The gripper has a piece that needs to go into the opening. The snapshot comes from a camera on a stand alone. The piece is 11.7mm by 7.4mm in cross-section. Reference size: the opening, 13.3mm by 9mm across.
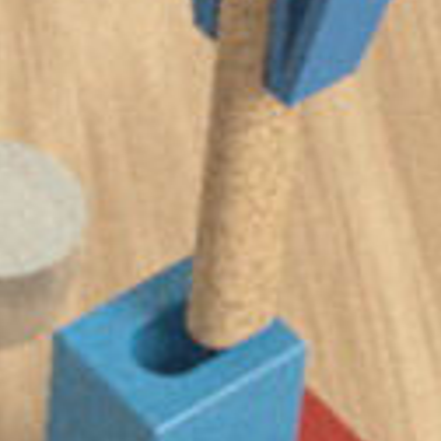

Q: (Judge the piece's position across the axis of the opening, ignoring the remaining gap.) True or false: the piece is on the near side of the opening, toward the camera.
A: False
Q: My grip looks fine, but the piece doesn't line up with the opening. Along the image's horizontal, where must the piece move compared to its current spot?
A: To the left of it.
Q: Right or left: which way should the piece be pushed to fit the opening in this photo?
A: It should be pushed to the left.
